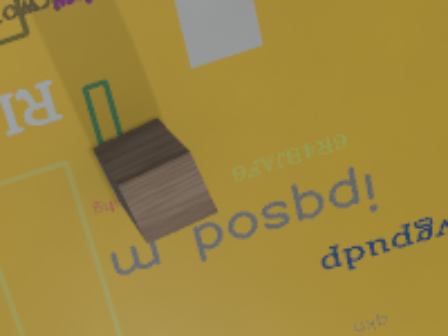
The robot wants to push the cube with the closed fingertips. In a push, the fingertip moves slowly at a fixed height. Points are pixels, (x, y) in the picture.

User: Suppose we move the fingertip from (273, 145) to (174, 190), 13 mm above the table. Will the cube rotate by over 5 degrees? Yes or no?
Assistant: Yes

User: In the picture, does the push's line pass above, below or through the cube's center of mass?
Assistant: Below it

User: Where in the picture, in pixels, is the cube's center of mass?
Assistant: (152, 179)

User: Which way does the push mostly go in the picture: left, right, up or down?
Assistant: left
